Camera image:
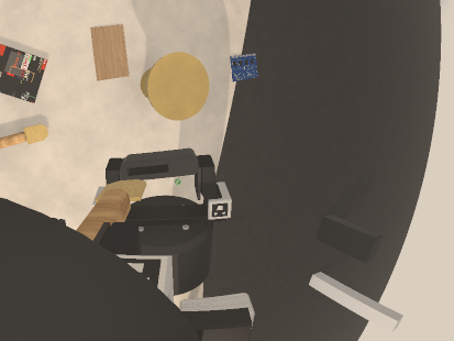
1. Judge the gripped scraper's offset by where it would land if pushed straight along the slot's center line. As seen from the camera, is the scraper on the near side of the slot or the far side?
far

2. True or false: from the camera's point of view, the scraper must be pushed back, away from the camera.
False

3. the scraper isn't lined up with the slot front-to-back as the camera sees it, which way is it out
back, away from the camera

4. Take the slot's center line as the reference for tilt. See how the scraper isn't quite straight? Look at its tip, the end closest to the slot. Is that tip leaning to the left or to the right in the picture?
Right

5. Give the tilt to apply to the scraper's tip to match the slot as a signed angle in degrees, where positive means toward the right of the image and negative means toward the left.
-3°

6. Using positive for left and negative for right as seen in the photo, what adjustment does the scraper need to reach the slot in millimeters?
-9 mm

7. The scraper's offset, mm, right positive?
-9 mm

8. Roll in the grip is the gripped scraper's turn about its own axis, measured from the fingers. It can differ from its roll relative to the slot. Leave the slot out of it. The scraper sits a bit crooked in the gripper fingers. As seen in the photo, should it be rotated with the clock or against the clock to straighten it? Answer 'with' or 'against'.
with
